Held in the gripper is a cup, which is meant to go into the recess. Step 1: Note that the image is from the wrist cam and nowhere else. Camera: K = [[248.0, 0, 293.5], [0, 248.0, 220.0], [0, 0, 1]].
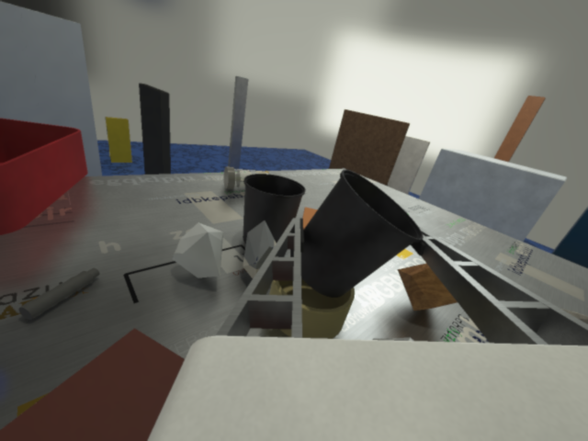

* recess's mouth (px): (314, 280)
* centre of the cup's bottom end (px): (319, 267)
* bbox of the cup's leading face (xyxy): [290, 241, 346, 297]
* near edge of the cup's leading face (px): (312, 288)
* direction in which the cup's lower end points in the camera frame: [-0.55, 0.70, 0.45]
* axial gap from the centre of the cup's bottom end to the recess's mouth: 9.6 mm
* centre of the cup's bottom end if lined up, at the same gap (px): (317, 269)
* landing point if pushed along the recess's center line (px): (315, 277)
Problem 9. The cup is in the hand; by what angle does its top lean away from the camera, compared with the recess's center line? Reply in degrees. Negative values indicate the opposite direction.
0.0
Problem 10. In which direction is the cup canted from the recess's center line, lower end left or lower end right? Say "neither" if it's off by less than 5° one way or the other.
left
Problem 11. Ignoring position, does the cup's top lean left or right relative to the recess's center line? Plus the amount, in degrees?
22.9° right
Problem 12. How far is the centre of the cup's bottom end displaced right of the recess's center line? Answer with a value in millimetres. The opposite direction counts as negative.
0.5
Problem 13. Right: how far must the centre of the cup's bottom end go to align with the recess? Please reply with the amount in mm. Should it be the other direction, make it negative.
-0.5
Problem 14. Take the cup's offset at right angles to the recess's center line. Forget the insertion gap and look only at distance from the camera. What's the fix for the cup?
Move it toward the camera.
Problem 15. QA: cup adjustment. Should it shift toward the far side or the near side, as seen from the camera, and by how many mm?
Near side, 3.2 mm
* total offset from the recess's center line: 3.2 mm
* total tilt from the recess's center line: 22.9°
